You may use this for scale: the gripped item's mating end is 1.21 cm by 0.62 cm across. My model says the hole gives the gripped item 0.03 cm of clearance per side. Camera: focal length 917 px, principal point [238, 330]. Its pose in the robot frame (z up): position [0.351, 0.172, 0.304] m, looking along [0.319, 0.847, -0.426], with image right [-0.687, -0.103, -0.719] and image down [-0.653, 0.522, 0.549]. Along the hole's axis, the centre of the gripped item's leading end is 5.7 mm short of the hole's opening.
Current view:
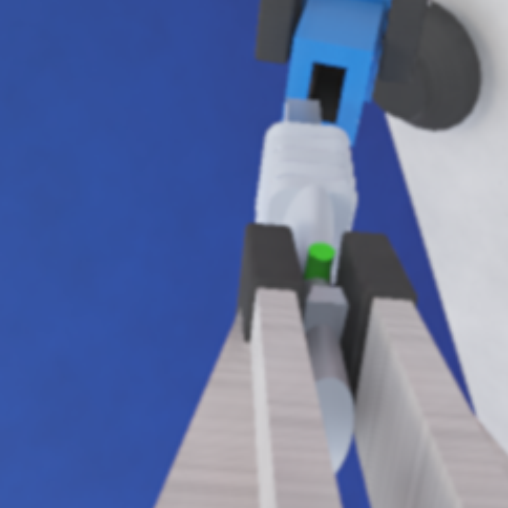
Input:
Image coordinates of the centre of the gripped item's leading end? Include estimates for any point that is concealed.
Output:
[298, 121]

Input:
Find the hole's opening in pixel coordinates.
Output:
[324, 93]

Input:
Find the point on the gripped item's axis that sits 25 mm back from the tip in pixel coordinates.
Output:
[302, 190]

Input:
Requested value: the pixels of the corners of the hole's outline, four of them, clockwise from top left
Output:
[312, 61], [347, 67], [336, 124], [303, 118]

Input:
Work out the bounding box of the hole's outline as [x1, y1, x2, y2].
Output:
[303, 61, 347, 124]

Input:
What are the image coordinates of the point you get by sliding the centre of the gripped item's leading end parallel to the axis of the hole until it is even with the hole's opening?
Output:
[302, 107]

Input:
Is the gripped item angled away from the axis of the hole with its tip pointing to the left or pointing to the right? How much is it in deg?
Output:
10 deg left

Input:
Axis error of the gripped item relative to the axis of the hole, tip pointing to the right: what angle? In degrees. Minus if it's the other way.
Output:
-10

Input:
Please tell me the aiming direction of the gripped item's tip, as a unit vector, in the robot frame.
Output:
[0.66, 0.29, -0.70]

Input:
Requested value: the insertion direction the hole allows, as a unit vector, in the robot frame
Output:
[0.52, 0.23, -0.82]

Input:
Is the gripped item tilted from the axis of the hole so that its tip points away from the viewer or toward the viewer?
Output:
away

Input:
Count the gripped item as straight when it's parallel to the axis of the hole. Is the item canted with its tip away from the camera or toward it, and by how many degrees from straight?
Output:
Tip away from the camera, 4°

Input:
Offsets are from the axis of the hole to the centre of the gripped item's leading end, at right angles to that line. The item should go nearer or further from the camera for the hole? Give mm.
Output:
Nearer, 4.4 mm.

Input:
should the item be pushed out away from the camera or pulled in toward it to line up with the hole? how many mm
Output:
pulled in toward the camera, 4.4 mm

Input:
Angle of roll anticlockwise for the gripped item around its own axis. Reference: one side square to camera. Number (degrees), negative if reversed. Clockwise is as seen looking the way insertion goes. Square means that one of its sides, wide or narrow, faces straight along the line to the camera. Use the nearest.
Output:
-11
